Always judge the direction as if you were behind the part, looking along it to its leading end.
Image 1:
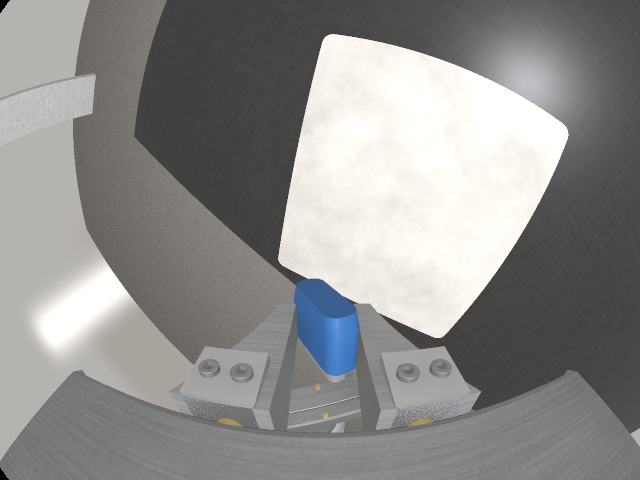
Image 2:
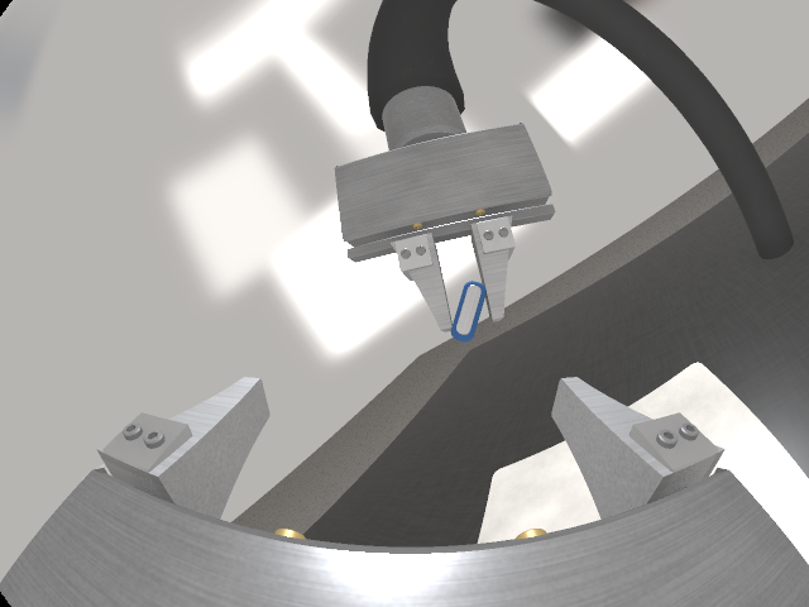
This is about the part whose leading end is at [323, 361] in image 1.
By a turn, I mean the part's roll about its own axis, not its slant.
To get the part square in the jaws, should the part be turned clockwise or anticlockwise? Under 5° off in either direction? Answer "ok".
clockwise
